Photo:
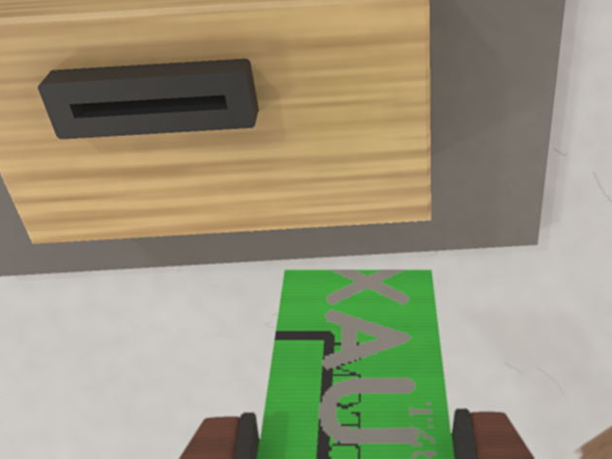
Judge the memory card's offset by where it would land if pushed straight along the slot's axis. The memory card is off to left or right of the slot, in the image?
Right

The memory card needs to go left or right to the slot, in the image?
Left

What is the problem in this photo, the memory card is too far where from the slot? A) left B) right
B

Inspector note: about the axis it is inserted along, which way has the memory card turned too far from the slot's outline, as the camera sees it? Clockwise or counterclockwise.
clockwise

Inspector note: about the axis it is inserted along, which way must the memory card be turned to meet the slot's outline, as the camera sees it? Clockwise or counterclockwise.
counterclockwise

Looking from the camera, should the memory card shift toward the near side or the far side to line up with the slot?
Near side

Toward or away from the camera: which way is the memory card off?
Away from the camera

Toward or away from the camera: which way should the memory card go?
Toward the camera
